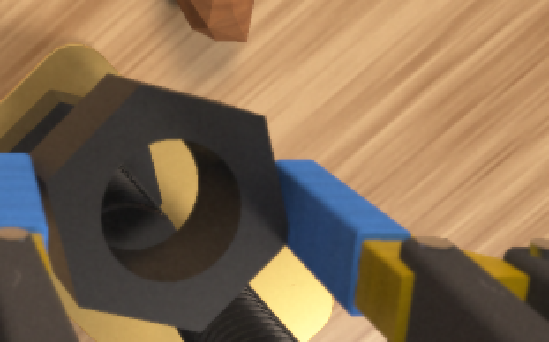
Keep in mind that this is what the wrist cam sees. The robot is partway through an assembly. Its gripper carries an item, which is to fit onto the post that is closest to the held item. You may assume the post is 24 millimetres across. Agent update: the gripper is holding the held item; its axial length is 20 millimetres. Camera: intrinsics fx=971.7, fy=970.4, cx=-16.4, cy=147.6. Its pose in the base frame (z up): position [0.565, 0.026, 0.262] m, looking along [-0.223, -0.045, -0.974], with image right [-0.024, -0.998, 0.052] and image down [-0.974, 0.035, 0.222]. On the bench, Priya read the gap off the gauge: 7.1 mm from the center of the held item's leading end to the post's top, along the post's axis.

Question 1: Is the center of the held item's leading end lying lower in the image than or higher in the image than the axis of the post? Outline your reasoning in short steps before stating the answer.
Leading end at (135, 186), post at (125, 260)
Gap along the axis ≈ 7.1 mm
Pushed straight on, it lands at (127, 177)
Its miss has a component of 82.9 px toward the top of the picture
Scale that way ≈ 4.89 px/mm
Offset = 82.9 / 4.89 = 17.0 mm
=> Higher
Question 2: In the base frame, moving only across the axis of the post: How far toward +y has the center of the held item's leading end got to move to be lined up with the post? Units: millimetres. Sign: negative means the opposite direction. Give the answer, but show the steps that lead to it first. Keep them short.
Move to the right ≈ 0.1 mm, along [-0.02, -1.00, 0.00]
Move toward the bottom of the picture ≈ 16.9 mm, along [-1.00, 0.02, 0.00]
y: 0.1 × -1.0 + 16.9 × 0.02 = 0.2 mm
=> 0.2
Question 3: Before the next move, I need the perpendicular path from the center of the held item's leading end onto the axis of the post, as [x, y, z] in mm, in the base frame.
[-16.9, 0.3, 0.0]
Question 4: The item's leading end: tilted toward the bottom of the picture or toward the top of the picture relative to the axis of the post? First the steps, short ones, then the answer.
Leading end at (135, 186)
20 mm back along its center line: (171, 211)
If it were straight, that would be at (159, 217)
The difference has a component of 6.3 px toward the top of the picture
At about 5.76 px/mm, that's 6.3 / 5.76 = 1.1 mm
Its rear end leans asin(1.1 / 20) = 3° that way, so its leading end points toward the bottom of the picture
=> Down
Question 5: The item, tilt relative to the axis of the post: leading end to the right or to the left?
Left
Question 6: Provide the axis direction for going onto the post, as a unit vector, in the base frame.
[0.00, 0.00, -1.00]
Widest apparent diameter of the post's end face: 110 px
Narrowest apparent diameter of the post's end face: 102 px
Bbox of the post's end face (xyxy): [71, 207, 179, 311]
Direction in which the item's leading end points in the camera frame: [-0.14, -0.17, 0.98]
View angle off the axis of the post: 22°
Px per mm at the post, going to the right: 5.0
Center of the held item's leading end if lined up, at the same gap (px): (132, 272)
